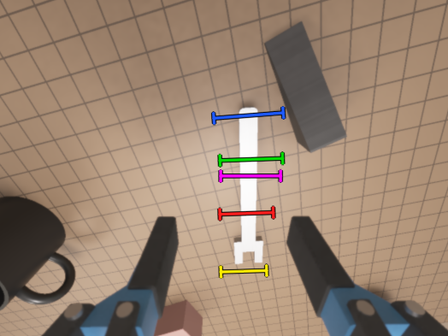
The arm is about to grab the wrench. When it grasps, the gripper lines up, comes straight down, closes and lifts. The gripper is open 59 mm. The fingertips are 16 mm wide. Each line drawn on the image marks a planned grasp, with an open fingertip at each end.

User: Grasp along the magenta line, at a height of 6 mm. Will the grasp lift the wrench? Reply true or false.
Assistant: true
